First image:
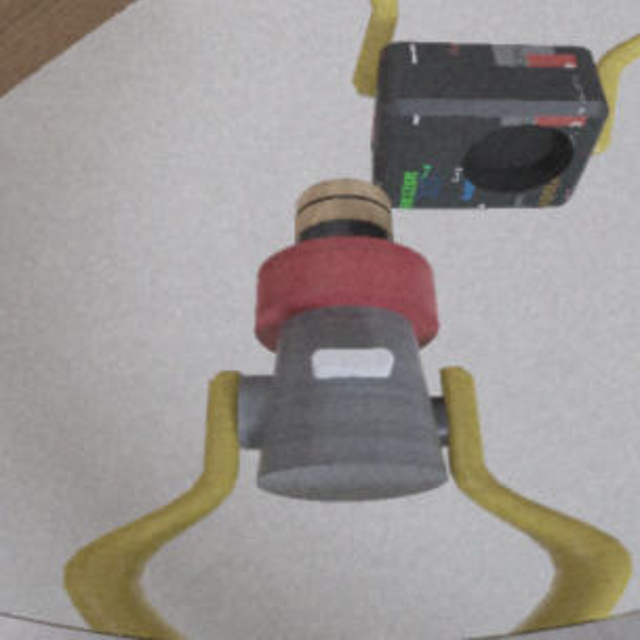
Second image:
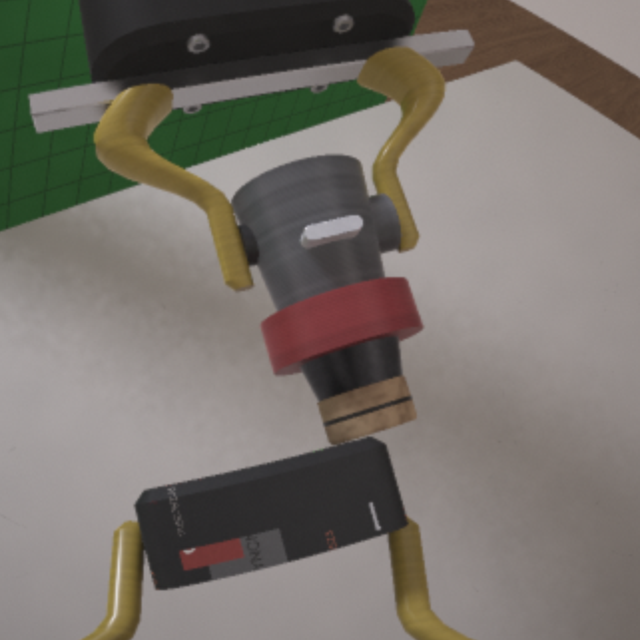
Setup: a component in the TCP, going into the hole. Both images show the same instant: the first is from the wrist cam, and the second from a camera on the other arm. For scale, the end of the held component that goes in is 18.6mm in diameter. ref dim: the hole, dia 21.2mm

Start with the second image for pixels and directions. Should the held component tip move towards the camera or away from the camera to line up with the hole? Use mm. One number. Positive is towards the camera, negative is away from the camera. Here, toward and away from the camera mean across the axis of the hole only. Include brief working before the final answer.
The second image: tip at (374, 432), hole at (223, 473)
The first image: tip at (343, 204), hole at (518, 160)
Let g be the gap along the axis, d the offset away from the second image's camera, and s the offset to the right in the second image
s ≈ 29.0 mm
In the second image it looks 0.5 mm out along the axis: 1.0 g = 0.5
In the first image it looks 2.5 mm out along the axis: 0.81 g + 0.52 d - 0.27 s = 2.5
Solving: g = 0.5 mm, d = 19.1 mm
=> 19.1
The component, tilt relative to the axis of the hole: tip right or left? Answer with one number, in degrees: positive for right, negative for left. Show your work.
Tip at (374, 432)
50 mm back along its center line: (304, 208)
If it were straight, that would be at (309, 208)
The difference has a component of 6.0 px left
At about 4.57 px/mm, that's 6.0 / 4.57 = 1.3 mm
Its rear end leans asin(1.3 / 50) = 1° that way, so its tip points right
=> 1
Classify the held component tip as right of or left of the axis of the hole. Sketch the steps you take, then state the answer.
Tip at (374, 432), hole at (223, 473)
Gap along the axis ≈ 0.4 mm
Pushed straight in, it lands at (374, 434)
Its miss has a component of 156.3 px right
Scale that way ≈ 5.39 px/mm
Offset = 156.3 / 5.39 = 29.0 mm
=> Right
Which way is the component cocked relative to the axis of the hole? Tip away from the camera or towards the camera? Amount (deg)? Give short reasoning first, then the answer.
If it were straight, the component would be seen about 90° from end-on
It's seen about 89° from end-on
Its rear end leans 90 - 89 = 1° towards the camera, so its tip points away from the camera
=> 1 degree away
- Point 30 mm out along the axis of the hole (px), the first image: (543, 306)
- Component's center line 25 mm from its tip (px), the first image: (346, 320)
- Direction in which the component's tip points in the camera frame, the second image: [0.27, 0.88, -0.39]
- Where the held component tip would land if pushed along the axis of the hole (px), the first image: (343, 202)
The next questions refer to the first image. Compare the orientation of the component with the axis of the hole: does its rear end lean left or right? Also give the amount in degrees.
2 degrees right
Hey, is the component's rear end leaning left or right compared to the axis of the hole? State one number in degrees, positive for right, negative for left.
2
